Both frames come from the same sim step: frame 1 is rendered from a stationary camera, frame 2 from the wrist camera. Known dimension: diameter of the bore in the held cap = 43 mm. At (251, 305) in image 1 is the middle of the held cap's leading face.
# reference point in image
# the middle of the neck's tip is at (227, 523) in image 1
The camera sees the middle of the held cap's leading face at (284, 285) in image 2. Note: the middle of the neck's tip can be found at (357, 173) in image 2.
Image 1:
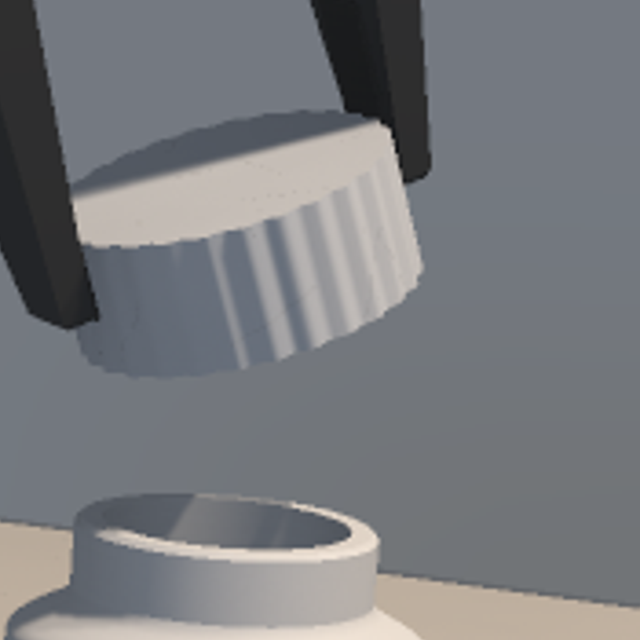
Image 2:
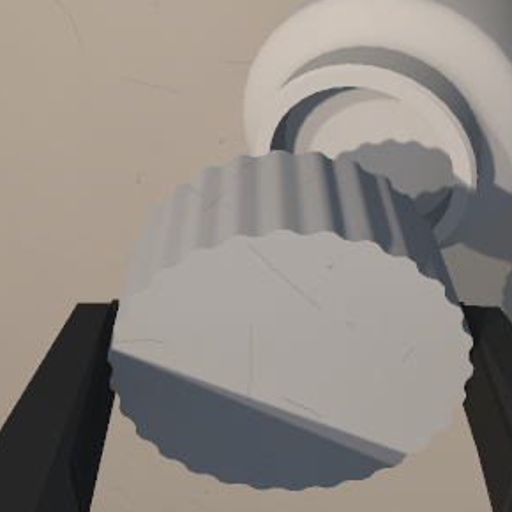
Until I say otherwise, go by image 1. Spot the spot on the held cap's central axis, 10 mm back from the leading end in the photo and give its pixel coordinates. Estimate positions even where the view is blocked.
(233, 236)
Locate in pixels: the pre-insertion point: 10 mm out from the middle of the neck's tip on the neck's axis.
(232, 449)
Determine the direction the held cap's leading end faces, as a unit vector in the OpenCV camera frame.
[0.24, 0.88, 0.42]
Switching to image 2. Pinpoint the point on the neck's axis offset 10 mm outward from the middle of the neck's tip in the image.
(342, 202)
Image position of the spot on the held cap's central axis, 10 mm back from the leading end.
(287, 331)
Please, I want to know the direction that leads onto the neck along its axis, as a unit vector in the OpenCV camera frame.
[0.37, -0.49, 0.79]
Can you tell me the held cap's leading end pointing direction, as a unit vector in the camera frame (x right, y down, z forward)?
[0.01, -0.52, 0.86]
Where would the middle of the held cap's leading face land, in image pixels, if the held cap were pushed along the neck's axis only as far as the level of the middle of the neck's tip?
(335, 190)
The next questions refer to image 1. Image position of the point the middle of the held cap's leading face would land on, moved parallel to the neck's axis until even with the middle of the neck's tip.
(235, 515)
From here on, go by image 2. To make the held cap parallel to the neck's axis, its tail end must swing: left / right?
left
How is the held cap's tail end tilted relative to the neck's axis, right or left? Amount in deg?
19.6° right
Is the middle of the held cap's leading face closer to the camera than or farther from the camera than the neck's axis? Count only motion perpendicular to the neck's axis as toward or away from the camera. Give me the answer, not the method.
farther
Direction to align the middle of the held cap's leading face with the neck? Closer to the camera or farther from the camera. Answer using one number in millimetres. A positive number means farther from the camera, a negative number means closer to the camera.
-5.5
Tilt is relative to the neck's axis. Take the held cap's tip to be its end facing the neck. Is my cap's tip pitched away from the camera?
Yes.
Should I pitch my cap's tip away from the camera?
No.
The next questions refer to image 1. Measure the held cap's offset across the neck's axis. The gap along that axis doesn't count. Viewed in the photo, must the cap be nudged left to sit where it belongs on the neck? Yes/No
Yes
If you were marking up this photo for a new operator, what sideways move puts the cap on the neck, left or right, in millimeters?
Left, 1.0 mm
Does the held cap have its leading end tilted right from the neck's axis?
yes
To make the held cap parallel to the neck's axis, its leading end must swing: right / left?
left
